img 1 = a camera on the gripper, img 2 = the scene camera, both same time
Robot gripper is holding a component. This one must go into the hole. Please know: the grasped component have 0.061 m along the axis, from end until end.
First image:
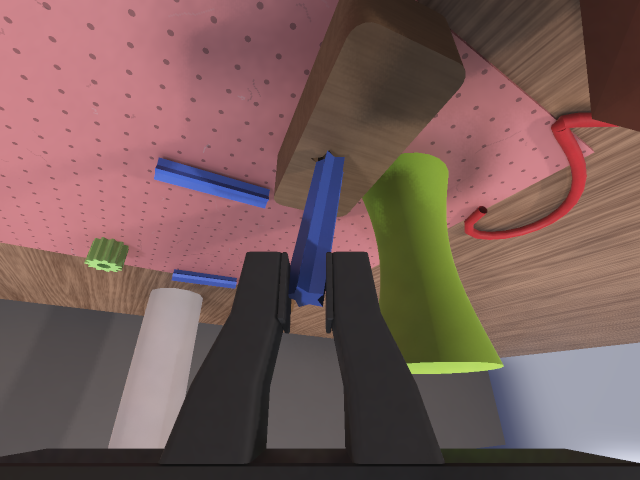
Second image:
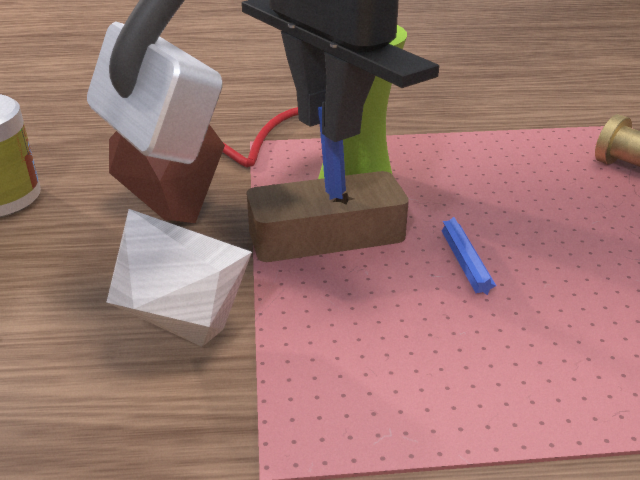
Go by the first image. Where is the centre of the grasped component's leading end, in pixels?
(331, 163)
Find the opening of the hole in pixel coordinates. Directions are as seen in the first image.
(327, 162)
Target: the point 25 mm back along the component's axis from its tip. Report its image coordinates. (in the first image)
(322, 207)
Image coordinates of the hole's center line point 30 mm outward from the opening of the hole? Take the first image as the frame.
(328, 224)
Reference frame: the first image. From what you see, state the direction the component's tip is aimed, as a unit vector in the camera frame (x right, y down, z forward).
[0.14, -0.76, 0.63]
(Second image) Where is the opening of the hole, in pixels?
(342, 198)
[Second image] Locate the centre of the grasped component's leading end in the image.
(335, 193)
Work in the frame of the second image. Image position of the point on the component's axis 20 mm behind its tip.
(333, 167)
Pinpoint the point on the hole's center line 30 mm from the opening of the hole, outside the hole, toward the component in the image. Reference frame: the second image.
(343, 152)
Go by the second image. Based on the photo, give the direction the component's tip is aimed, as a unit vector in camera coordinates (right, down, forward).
[0.07, 0.67, 0.74]
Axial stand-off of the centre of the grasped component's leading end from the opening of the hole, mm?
4.0 mm
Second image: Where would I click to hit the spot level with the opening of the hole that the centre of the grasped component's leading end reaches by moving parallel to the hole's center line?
(335, 199)
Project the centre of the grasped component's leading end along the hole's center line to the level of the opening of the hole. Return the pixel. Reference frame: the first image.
(331, 156)
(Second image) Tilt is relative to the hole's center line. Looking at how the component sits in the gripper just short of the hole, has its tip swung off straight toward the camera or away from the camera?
Its tip has swung 13° away from the camera.
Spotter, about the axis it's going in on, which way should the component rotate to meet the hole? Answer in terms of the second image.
Clockwise
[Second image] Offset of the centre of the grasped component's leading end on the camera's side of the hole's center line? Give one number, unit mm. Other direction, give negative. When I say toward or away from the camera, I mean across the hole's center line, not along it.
+1.2
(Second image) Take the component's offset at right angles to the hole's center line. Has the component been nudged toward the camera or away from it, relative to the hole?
Toward it
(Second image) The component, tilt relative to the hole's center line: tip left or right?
right
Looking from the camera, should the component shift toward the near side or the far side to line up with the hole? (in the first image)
Far side
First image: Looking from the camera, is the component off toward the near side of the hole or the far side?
Near side
